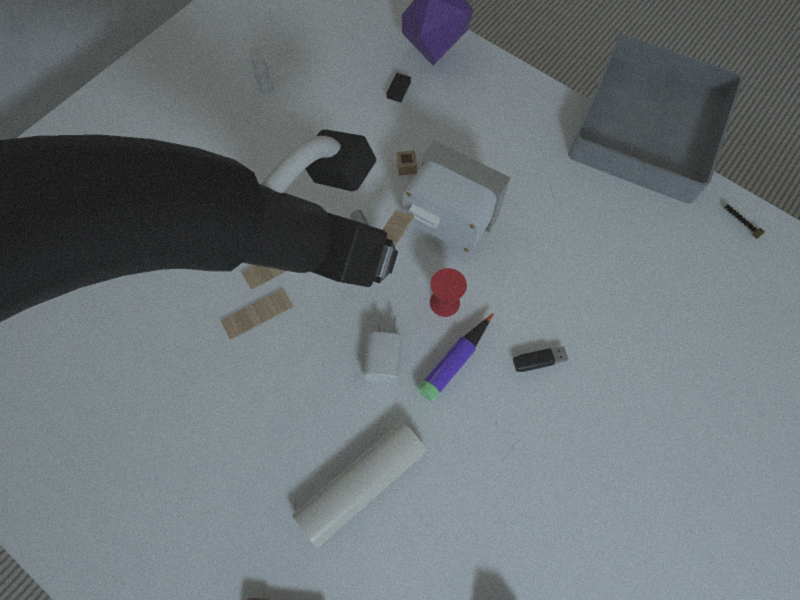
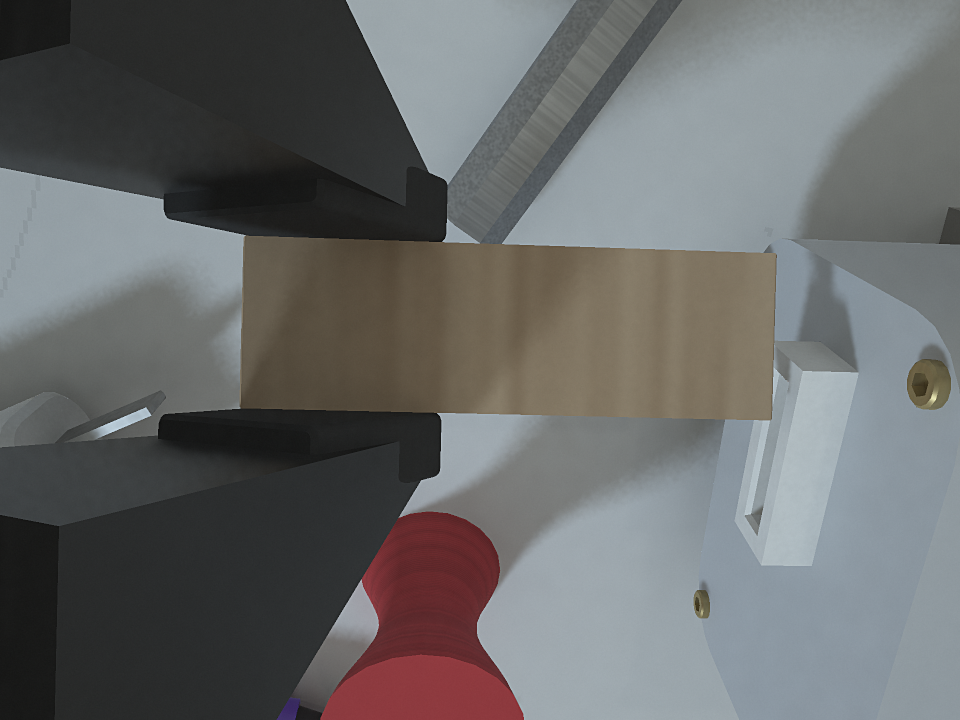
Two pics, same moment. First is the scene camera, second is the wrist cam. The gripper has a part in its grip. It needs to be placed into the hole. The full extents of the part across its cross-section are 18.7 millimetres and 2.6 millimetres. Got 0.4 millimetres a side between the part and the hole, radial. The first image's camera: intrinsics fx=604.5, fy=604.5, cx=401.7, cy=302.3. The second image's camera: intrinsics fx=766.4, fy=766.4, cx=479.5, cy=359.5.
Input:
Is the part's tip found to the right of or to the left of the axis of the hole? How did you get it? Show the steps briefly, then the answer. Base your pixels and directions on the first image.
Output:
Tip at [405, 213], hole at [422, 219]
Gap along the axis ≈ 2.4 mm
Pushed straight in, it lands at [406, 211]
Its miss has a component of 17.6 px left
Scale that way ≈ 1.19 px/mm
Offset = 17.6 / 1.19 = 14.8 mm
Answer: left
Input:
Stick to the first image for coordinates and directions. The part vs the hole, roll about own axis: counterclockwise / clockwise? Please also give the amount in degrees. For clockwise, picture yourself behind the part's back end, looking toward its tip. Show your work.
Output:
Across its tip, its midline runs from [396, 210] to [414, 215]
Matched to the hole, that would run from [395, 208] to [414, 218]
So it's rolled about 21° counterclockwise
Answer: counterclockwise, 21 degrees
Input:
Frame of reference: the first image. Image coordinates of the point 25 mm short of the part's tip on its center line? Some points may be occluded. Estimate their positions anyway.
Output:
[390, 235]
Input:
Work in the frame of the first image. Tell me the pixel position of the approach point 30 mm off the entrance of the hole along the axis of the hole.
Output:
[404, 246]
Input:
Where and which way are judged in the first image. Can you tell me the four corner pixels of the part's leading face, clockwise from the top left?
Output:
[395, 209], [413, 214], [414, 216], [396, 211]
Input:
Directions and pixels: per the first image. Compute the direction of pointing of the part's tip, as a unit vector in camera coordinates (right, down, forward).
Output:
[0.50, -0.79, 0.34]
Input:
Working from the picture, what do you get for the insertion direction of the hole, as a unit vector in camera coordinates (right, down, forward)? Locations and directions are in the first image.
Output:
[0.50, -0.79, 0.34]
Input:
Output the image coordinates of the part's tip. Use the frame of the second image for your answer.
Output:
[770, 337]
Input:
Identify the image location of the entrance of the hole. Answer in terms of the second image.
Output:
[765, 453]
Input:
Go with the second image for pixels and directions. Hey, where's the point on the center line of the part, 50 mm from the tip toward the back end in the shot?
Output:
[327, 324]
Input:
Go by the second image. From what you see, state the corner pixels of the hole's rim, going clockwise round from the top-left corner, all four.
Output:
[774, 373], [786, 385], [756, 529], [746, 514]
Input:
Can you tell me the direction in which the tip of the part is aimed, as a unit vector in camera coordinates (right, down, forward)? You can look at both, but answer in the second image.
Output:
[1.00, 0.03, 0.05]
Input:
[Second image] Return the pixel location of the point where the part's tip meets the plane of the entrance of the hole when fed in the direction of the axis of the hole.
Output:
[790, 337]
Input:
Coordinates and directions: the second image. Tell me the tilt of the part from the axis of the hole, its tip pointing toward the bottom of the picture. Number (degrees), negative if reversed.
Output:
0
